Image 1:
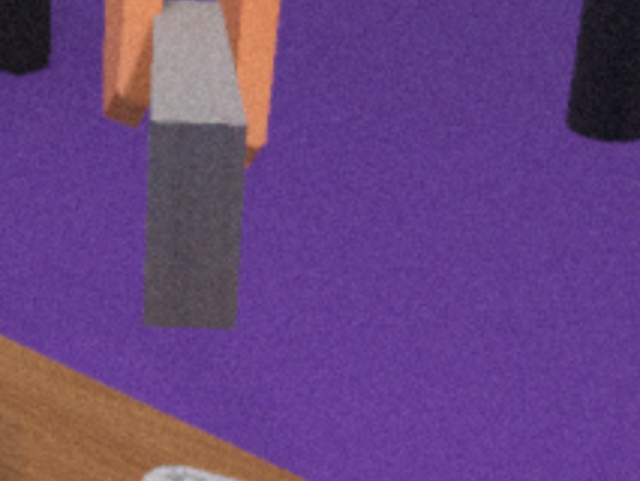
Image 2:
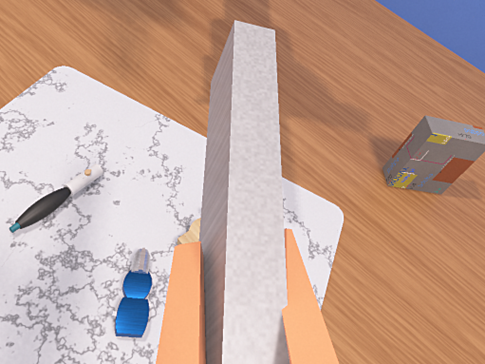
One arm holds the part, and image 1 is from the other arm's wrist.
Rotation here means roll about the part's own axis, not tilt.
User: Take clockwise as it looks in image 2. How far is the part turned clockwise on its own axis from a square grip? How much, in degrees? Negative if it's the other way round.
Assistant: 20
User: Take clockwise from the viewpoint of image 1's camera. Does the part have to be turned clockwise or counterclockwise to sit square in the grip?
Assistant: clockwise
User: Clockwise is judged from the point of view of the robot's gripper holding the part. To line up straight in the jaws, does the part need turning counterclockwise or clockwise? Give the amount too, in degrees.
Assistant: counterclockwise, 20°
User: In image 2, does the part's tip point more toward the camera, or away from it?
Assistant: away
